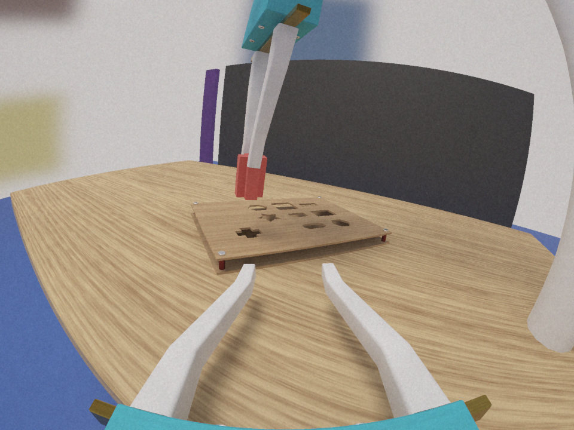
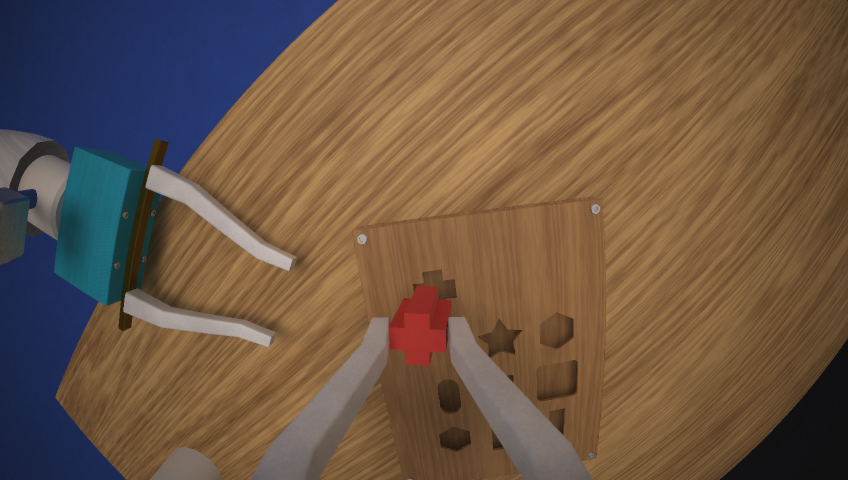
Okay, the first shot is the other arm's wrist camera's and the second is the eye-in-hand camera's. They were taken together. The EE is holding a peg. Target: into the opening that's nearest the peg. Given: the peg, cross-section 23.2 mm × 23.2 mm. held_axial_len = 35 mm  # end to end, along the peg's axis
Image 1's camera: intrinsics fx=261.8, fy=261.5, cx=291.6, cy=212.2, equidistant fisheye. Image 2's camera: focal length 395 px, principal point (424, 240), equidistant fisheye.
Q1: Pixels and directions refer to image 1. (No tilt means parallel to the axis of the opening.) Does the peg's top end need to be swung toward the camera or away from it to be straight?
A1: The top end needs to be swung away from the camera.

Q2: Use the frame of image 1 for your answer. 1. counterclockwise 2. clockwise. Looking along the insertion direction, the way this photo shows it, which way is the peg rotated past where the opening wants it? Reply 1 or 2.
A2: 2

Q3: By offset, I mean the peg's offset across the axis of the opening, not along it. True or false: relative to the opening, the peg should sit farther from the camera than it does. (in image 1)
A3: True

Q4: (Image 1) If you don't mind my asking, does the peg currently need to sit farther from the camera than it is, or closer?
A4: farther

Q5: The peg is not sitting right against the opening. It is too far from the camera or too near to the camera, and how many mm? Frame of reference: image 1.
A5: Too near to the camera, by 4 mm.

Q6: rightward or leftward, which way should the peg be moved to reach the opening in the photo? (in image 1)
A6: rightward

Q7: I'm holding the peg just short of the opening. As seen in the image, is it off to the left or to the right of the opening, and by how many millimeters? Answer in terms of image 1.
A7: To the left, 2 mm
